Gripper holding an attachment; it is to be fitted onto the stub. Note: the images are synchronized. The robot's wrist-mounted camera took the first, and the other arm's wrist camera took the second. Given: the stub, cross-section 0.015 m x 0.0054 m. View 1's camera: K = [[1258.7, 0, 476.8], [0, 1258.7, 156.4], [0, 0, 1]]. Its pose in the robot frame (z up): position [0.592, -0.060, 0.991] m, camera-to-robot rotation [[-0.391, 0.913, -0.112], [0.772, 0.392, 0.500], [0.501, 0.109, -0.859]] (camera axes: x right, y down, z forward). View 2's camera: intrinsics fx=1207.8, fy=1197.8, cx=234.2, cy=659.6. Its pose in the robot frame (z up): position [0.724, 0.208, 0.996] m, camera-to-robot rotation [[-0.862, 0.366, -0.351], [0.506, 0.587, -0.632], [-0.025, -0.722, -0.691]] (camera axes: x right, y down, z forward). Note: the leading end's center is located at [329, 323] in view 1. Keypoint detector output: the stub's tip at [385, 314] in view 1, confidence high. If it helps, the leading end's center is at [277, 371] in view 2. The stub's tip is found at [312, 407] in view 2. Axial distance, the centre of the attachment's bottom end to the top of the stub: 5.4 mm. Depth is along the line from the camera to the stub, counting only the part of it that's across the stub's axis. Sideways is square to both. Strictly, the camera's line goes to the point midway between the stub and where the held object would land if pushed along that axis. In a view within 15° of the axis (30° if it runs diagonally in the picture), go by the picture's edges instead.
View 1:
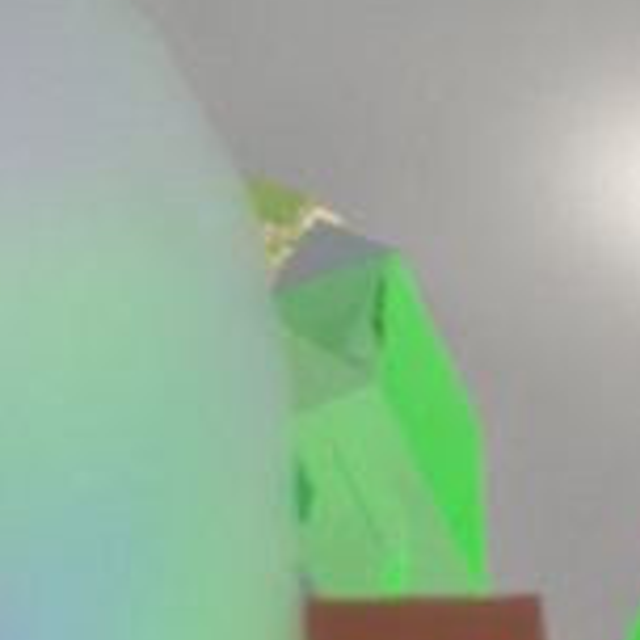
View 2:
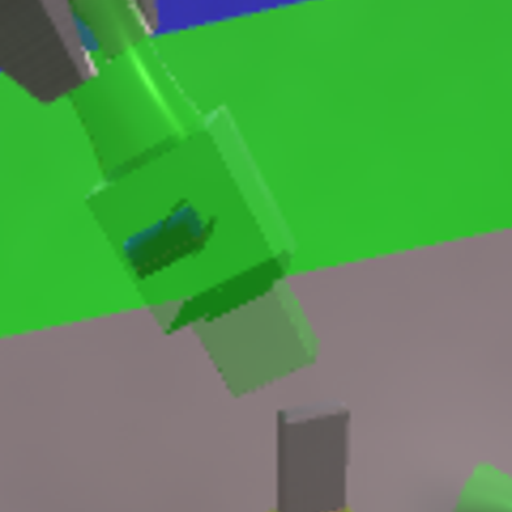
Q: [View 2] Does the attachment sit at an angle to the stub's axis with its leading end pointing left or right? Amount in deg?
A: 28 deg right

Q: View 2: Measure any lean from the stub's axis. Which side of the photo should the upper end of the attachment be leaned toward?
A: The right.

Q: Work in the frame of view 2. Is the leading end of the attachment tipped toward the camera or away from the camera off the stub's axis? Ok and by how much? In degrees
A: 10 deg toward

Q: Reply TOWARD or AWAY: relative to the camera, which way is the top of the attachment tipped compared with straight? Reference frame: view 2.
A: AWAY

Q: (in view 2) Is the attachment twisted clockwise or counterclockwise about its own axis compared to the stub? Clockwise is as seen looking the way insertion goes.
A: Clockwise

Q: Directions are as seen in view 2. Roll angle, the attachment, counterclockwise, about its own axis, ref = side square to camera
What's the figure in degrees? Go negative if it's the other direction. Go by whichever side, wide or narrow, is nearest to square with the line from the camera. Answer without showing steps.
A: -18

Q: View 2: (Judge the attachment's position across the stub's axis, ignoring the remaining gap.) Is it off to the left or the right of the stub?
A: left

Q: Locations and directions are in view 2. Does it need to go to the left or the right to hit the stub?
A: right

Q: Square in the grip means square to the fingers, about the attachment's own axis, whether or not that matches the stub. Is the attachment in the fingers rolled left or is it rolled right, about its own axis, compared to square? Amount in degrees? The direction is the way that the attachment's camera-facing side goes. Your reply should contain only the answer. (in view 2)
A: 23 deg right

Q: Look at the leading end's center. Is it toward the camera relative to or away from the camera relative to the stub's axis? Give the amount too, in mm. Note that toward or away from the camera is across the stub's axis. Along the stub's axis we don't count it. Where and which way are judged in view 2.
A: 6.2 mm away

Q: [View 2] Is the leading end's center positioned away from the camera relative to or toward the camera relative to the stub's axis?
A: Away
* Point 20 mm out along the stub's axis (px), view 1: [465, 353]
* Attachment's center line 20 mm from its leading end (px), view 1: [309, 394]
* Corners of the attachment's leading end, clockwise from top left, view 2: [241, 379], [320, 342], [315, 362], [233, 399]
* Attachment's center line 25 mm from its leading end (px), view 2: [221, 270]
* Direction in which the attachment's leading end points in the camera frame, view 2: [0.49, 0.74, 0.46]
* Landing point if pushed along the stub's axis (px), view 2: [277, 392]
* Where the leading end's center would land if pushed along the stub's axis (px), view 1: [310, 313]

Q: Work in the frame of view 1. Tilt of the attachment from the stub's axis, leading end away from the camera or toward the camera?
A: Away
